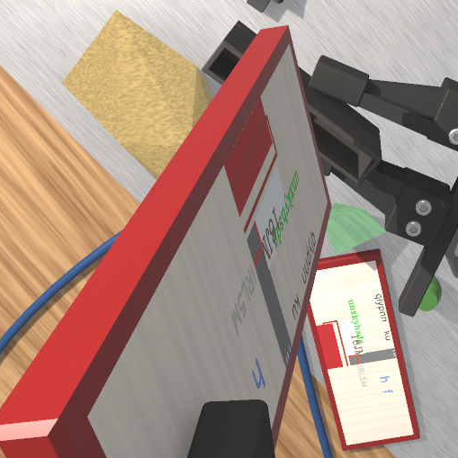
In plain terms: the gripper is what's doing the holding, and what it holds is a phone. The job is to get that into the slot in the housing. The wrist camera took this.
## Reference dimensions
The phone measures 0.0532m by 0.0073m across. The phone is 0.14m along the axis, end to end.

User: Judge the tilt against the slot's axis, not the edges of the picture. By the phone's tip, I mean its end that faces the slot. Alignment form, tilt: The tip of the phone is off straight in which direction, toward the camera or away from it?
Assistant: The tip is off straight by 7° toward the camera.
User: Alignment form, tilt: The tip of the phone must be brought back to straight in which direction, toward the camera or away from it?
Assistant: The tip must be brought back 7° away from the camera.
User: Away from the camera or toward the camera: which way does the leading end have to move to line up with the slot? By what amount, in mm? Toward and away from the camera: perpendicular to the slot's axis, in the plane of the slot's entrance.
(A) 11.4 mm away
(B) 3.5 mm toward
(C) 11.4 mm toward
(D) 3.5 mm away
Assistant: D
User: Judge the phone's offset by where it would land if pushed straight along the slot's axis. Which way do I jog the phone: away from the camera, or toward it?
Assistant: away
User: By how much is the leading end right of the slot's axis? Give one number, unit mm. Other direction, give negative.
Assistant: 1.5
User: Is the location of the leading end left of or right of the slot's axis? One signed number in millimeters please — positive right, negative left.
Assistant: 1.5
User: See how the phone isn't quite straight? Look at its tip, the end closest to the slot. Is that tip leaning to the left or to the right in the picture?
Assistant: Right
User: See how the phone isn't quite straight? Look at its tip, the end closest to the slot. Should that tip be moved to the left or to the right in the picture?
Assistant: Left
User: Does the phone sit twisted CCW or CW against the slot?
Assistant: It sits twisted 41° CW.
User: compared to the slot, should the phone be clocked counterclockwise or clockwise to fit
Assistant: counterclockwise
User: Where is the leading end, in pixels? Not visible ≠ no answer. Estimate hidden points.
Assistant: (298, 121)
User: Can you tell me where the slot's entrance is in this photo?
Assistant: (294, 116)
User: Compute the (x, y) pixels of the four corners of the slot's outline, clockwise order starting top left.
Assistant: (224, 47), (375, 160), (358, 180), (208, 69)
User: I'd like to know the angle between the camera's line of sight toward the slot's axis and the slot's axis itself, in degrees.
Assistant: 18°
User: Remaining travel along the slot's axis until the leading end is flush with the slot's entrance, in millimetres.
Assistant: 14.5 mm
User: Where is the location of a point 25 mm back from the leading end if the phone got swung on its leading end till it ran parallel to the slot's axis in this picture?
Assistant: (291, 152)
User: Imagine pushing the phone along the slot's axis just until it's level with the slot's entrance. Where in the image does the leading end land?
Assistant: (302, 106)
